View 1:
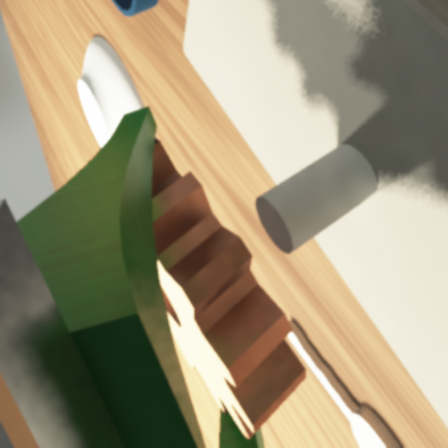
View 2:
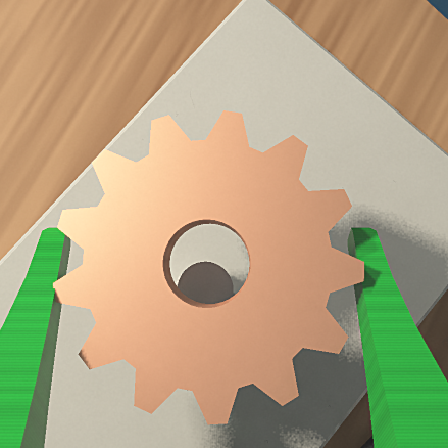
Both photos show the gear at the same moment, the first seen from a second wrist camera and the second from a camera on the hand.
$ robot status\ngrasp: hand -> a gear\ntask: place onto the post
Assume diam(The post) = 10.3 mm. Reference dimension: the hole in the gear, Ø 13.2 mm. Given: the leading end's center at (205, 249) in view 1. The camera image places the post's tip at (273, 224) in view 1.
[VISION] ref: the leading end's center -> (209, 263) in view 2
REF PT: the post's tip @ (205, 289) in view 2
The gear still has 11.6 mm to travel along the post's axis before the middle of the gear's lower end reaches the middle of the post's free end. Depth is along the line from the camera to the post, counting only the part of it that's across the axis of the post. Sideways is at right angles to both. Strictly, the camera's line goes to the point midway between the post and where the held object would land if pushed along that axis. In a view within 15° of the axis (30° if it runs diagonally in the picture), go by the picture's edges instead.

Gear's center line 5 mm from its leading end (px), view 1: (182, 268)
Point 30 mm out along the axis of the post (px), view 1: (116, 329)
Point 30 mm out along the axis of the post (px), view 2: (219, 290)
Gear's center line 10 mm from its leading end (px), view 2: (206, 263)
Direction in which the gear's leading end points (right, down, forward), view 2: [0.05, 0.10, 0.99]
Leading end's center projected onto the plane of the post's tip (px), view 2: (205, 265)
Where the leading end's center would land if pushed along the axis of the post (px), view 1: (259, 214)
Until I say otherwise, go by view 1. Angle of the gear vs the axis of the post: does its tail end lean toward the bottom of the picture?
Yes
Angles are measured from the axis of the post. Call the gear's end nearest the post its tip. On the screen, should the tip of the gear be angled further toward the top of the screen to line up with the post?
No
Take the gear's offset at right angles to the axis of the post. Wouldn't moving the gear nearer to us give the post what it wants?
Yes
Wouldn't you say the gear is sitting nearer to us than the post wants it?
No
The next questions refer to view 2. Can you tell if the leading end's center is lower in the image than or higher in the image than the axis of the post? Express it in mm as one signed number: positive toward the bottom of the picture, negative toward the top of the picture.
-4.3
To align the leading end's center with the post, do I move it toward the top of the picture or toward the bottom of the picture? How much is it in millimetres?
4.3 mm down
